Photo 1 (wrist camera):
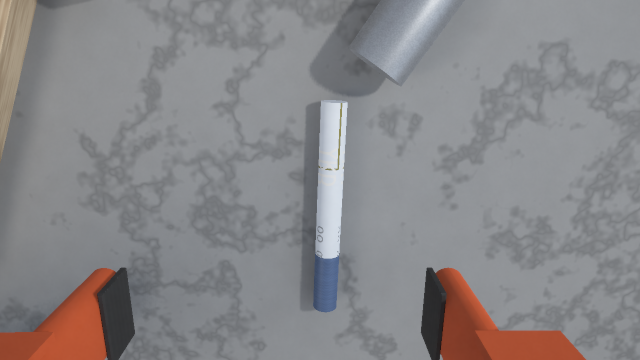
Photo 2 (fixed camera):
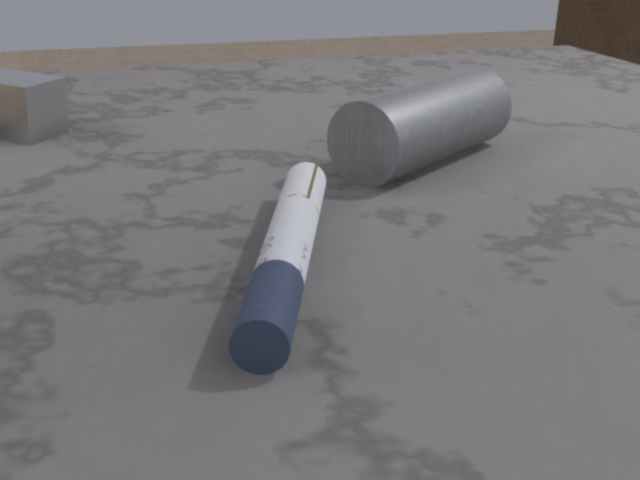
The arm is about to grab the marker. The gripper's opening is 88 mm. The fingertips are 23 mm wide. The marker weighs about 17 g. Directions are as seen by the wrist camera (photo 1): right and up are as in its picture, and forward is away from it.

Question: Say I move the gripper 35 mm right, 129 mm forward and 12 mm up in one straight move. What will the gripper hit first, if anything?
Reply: Nothing
